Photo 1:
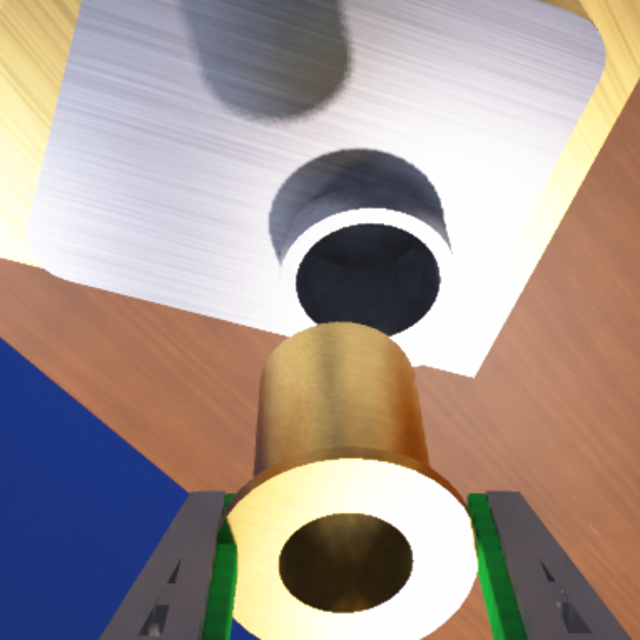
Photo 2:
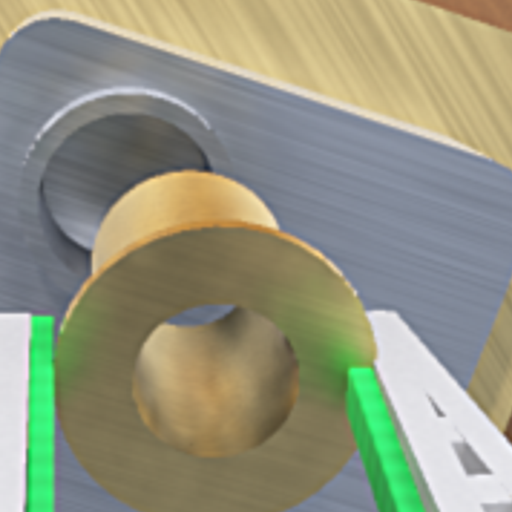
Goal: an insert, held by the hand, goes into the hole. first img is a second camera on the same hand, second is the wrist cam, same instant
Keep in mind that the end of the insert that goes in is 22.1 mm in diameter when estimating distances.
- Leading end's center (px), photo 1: (337, 388)
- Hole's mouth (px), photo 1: (368, 283)
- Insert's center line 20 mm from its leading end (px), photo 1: (342, 486)
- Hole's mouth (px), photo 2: (128, 203)
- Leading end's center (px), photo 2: (188, 264)
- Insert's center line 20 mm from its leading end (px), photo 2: (203, 330)
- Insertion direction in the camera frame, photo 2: [-0.01, -0.19, 0.98]
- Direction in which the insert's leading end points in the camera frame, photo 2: [-0.01, -0.30, 0.96]
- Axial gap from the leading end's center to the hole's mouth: 27.5 mm
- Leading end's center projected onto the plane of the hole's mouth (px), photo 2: (171, 218)
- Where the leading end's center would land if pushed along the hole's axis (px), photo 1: (333, 273)

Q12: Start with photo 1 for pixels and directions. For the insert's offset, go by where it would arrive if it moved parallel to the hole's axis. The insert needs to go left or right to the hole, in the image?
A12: Right

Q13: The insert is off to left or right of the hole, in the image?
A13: Left

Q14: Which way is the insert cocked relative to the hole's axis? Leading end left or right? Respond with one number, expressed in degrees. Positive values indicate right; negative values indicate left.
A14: -0.5

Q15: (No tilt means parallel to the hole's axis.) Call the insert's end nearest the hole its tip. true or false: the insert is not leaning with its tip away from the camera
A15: false

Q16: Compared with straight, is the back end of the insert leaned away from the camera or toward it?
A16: Toward the camera

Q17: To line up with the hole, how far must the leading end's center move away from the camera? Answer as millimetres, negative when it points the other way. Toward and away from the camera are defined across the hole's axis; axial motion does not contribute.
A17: 2.5

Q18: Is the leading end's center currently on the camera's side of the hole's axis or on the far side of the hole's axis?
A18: Camera's side
